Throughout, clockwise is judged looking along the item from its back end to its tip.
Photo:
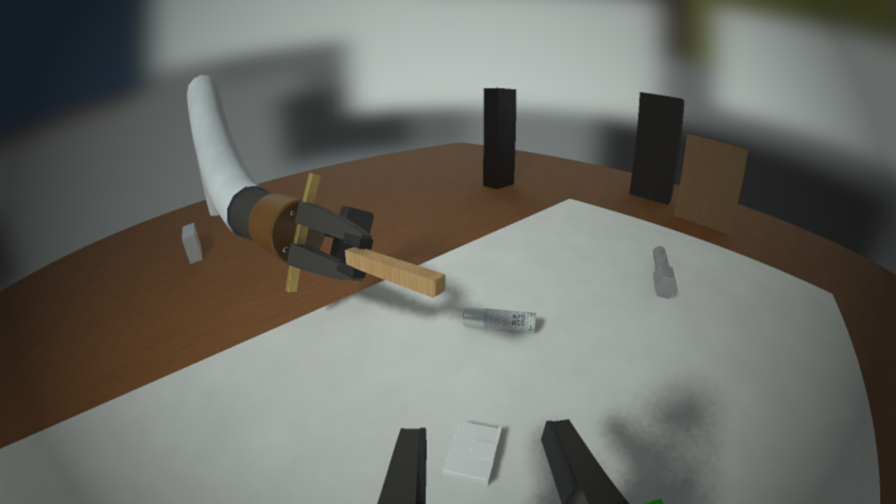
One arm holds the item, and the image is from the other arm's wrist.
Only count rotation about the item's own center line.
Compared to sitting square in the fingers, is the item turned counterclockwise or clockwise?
Clockwise
